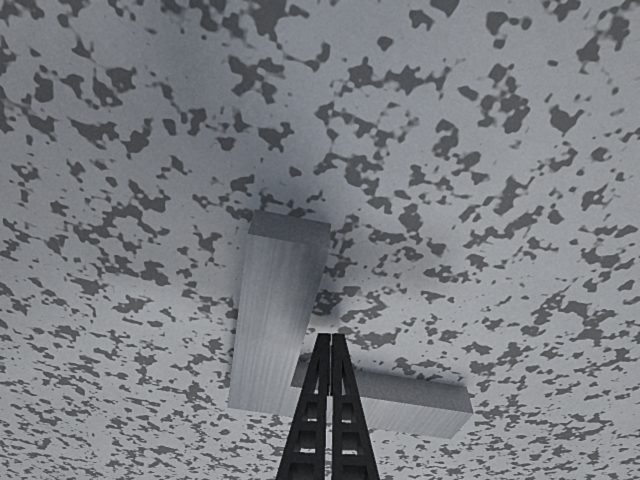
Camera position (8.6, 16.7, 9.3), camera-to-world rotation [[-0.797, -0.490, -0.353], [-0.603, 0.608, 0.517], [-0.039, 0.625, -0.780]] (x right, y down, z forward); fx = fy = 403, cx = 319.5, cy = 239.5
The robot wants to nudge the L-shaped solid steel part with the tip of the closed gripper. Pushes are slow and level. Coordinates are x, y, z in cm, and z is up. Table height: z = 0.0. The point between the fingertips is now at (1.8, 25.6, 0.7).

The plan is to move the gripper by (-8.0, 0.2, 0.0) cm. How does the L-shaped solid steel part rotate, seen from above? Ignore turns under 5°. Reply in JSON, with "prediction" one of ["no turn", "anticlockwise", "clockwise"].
{"prediction": "clockwise"}
